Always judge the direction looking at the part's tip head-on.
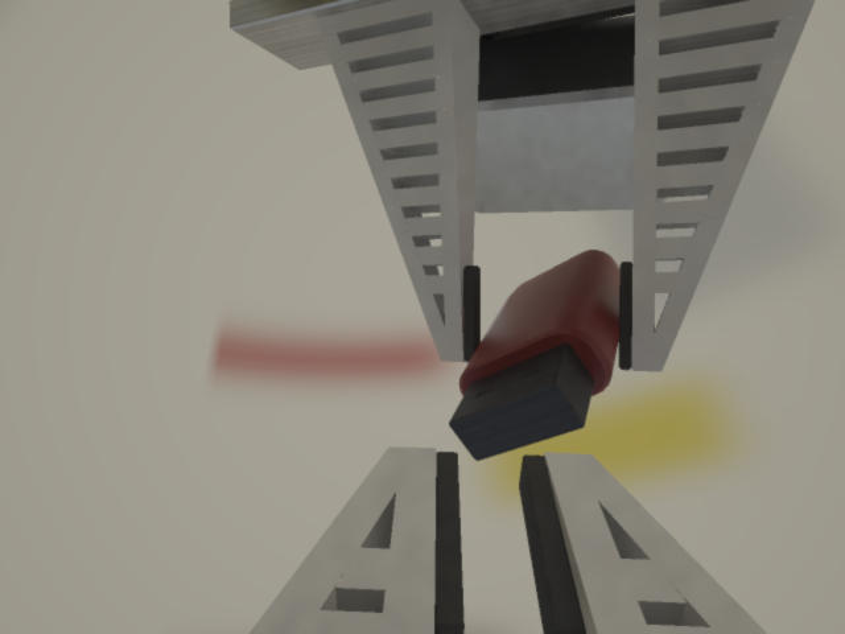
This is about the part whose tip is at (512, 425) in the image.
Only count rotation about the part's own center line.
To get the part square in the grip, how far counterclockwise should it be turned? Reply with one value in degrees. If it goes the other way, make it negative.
-28
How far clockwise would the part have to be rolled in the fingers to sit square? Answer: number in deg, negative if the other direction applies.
28
